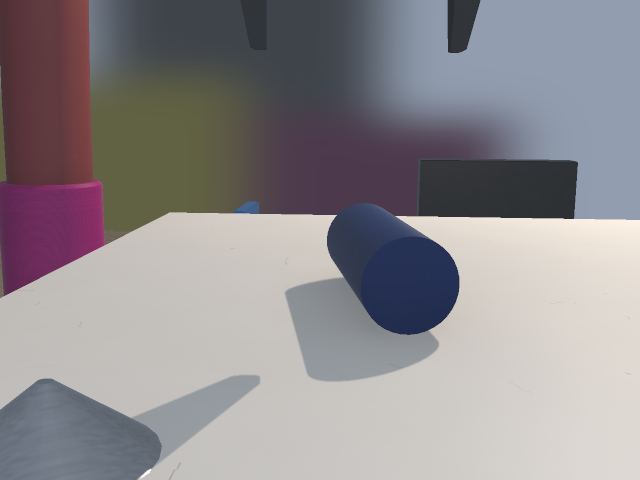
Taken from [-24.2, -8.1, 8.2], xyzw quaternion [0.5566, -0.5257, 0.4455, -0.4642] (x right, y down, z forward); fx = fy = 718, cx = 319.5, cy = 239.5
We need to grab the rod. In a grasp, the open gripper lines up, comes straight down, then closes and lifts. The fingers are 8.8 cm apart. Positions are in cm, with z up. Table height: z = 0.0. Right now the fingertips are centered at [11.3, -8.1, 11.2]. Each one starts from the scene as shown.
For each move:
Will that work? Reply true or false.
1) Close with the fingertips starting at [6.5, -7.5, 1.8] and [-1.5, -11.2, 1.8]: false
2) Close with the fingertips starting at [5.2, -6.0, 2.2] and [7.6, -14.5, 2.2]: true
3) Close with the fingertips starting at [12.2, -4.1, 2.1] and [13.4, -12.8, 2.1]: false
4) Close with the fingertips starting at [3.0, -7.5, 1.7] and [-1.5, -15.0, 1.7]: false
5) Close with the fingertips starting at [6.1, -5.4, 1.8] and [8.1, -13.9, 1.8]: true
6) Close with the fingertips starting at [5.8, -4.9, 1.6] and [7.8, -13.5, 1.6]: true
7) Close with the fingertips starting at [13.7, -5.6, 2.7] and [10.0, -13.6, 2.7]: false
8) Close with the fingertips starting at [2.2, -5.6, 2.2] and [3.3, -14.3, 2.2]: true
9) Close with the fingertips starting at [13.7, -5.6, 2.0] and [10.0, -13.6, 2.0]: false
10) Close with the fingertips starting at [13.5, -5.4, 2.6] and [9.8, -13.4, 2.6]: false
